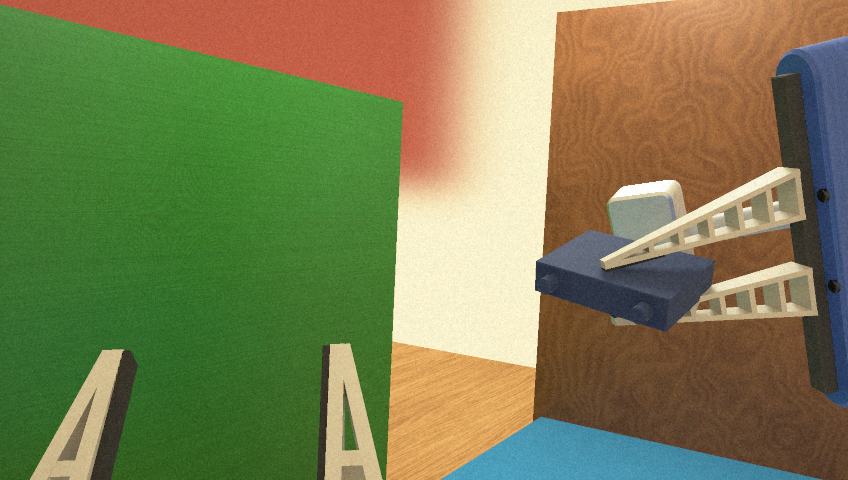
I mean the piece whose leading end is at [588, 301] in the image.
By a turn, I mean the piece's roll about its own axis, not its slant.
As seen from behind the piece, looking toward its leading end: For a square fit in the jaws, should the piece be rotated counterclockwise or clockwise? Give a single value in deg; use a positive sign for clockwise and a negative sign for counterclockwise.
16
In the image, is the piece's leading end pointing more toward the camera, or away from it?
toward
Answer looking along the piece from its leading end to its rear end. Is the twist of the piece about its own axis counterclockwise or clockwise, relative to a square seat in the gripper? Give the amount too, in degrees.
16° clockwise
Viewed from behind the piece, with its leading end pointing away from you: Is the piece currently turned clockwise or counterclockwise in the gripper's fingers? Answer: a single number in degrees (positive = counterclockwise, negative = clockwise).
16
